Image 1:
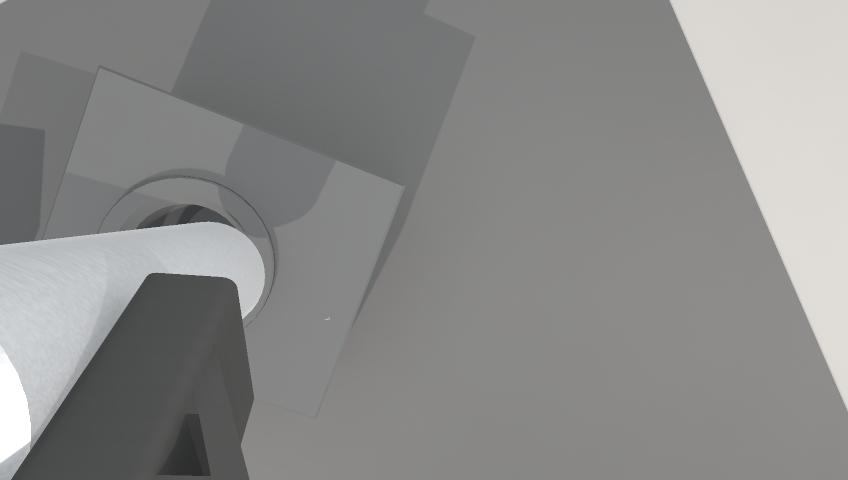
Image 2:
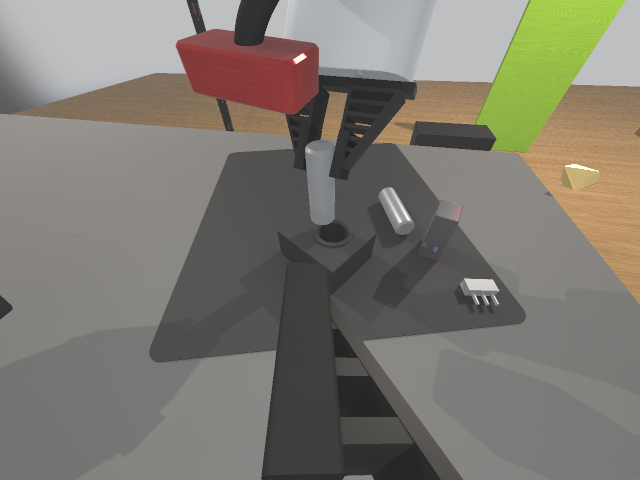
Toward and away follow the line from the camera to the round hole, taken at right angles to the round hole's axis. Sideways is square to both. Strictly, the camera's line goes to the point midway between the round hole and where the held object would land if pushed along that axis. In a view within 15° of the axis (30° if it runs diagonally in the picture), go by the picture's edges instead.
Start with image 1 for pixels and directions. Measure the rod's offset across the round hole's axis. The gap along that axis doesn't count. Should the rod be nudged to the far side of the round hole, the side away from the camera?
Yes

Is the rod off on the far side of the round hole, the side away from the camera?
No

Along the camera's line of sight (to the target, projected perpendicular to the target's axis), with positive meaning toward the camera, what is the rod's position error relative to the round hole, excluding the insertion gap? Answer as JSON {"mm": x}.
{"mm": 9}

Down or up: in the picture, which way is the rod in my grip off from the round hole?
down
